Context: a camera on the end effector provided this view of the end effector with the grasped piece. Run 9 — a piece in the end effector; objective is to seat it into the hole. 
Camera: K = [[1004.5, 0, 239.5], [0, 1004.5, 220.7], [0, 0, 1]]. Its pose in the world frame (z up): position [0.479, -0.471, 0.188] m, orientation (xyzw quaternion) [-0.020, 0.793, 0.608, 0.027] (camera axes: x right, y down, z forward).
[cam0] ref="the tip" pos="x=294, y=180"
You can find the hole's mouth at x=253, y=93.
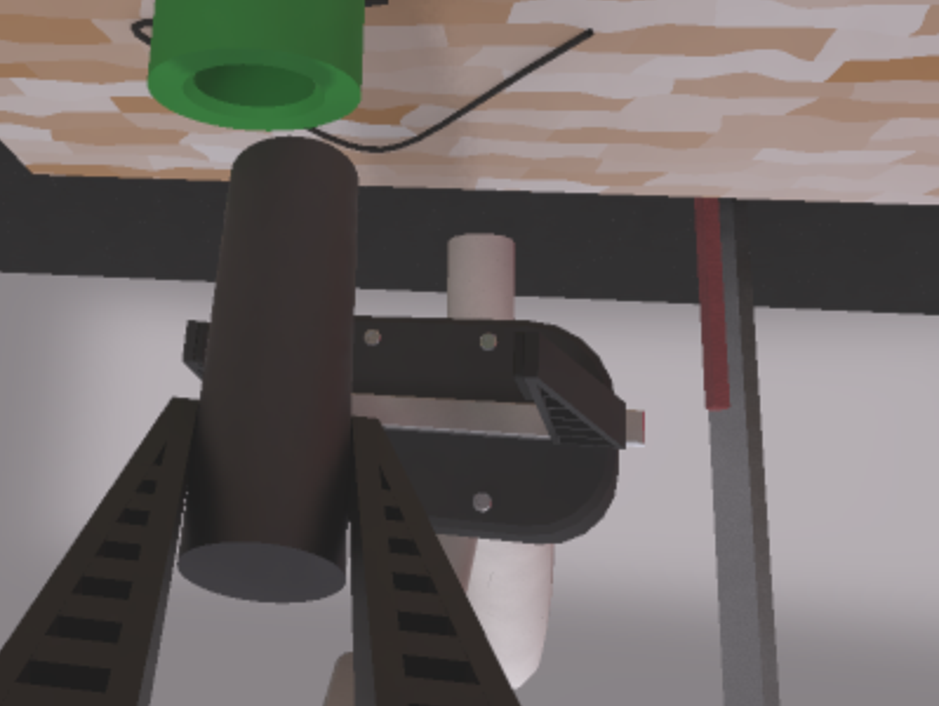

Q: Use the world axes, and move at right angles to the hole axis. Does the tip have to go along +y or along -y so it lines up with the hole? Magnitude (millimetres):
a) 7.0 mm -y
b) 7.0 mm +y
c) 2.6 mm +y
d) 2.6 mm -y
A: b

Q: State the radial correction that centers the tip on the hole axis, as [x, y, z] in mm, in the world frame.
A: [8.6, 7.0, 0.0]
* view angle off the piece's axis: 49.1°

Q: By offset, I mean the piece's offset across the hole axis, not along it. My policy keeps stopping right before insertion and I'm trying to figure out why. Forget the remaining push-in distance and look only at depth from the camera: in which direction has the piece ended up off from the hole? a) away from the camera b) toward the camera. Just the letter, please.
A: b

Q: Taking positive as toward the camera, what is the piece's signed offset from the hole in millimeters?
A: +6.9 mm

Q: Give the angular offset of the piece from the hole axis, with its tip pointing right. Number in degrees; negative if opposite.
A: 1.8

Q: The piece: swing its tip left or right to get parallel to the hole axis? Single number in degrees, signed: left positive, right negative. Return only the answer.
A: 1.8
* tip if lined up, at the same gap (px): x=247, y=188

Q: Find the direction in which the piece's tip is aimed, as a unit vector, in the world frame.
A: [-0.03, 0.40, -0.92]
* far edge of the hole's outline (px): x=253, y=115
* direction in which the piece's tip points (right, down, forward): [0.10, -0.78, 0.62]

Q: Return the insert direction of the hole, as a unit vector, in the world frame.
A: [0.00, 0.00, -1.00]

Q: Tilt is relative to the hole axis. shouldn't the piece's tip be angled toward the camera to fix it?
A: yes

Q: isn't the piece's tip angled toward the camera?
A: no
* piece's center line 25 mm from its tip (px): x=284, y=292
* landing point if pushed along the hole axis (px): x=299, y=82
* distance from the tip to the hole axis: 11.1 mm
